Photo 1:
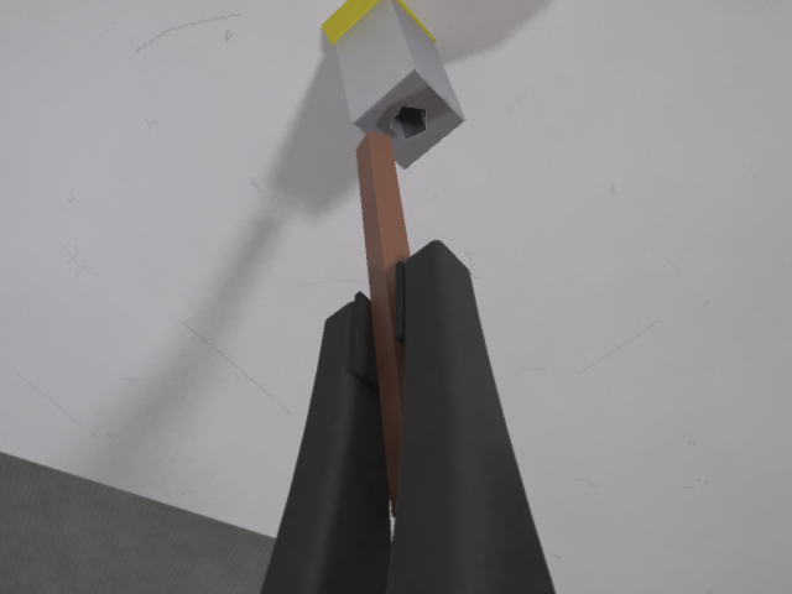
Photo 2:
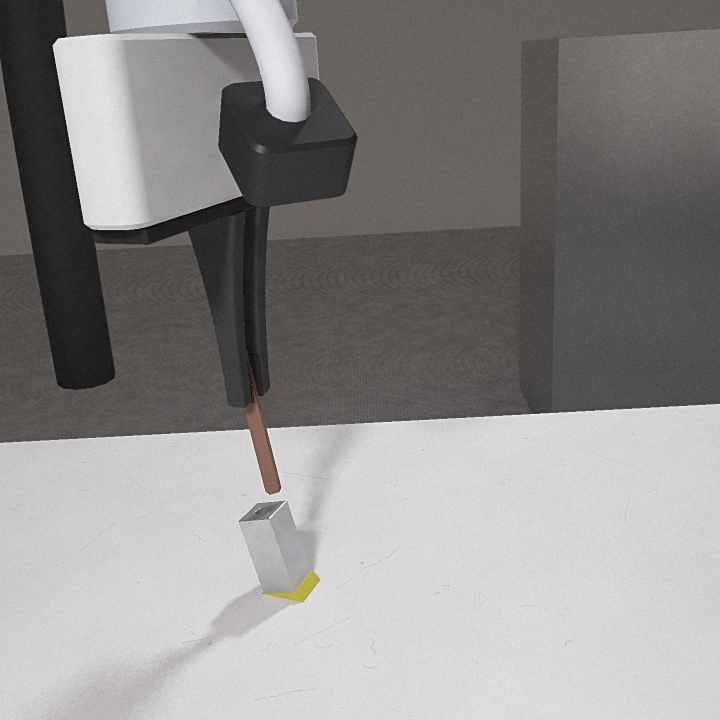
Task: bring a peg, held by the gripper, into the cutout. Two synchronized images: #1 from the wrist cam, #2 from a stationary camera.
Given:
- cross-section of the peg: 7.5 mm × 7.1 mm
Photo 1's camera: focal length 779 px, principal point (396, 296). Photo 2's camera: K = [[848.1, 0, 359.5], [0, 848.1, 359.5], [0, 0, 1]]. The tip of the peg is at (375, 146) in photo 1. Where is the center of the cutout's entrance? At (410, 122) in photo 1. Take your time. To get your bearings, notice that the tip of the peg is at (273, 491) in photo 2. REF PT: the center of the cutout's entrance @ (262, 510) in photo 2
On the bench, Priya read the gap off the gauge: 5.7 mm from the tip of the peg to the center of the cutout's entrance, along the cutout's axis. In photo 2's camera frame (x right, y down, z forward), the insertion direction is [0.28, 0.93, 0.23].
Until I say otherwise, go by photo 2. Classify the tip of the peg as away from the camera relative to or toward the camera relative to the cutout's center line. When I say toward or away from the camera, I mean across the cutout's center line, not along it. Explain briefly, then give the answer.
Photo 2: tip at (273, 491), cutout at (262, 510)
Photo 1: tip at (375, 146), cutout at (410, 122)
Let g be the gap along the axis, d the offset away from photo 2's camera, and s the offset to the right in photo 2
s ≈ 7.5 mm
In photo 2 it looks 6.3 mm out along the axis: 0.93 g + 0.36 d = 6.3
In photo 1 it looks 2.2 mm out along the axis: 0.54 g + 0.74 d - 0.4 s = 2.2
Solving: g = 5.7 mm, d = 2.9 mm
So: Away
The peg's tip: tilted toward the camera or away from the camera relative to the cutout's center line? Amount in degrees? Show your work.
Tip at (273, 491)
30 mm back along its center line: (258, 429)
If it were straight, that would be at (253, 430)
The difference has a component of 0.5 px toward the camera
At about 0.61 px/mm, that's 0.5 / 0.61 = 0.8 mm
Its back end leans asin(0.8 / 30) = 2° that way, so its tip points away from the camera
So: Away, 2°
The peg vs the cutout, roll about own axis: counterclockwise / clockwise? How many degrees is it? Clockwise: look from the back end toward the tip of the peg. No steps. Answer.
Clockwise, 1°
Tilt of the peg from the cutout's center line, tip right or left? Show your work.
Tip at (273, 491)
30 mm back along its center line: (258, 429)
If it were straight, that would be at (253, 430)
The difference has a component of 5.1 px right
At about 2.28 px/mm, that's 5.1 / 2.28 = 2.2 mm
Its back end leans asin(2.2 / 30) = 4° that way, so its tip points left
So: Left
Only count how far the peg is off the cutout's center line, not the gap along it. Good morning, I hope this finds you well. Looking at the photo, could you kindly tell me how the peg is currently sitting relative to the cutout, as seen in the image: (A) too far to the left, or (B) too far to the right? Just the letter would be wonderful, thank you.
B
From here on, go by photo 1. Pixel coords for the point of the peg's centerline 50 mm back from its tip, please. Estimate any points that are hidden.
(398, 316)
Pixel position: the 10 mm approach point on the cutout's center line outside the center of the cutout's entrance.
(418, 149)
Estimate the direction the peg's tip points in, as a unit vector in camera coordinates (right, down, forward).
[-0.09, -0.66, 0.75]
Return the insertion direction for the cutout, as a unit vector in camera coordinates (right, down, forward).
[-0.15, -0.68, 0.71]
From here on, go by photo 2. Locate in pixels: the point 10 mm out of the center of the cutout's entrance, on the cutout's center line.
(255, 490)
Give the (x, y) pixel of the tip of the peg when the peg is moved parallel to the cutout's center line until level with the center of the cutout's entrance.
(277, 502)
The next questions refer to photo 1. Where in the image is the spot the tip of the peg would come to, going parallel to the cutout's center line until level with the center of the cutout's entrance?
(371, 131)
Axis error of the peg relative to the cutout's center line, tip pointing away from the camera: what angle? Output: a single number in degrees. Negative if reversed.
3
